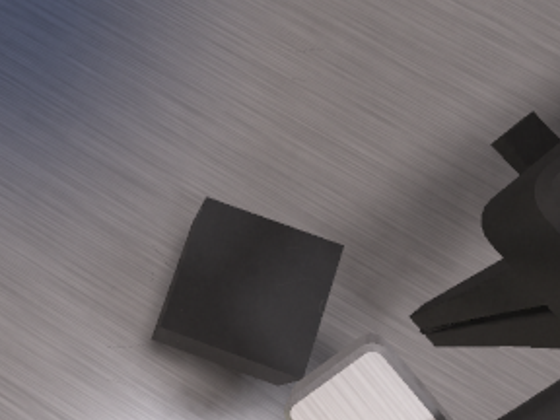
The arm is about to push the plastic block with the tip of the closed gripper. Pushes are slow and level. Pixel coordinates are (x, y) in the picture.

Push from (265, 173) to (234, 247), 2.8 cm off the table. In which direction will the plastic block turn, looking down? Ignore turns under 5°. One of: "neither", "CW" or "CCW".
CCW
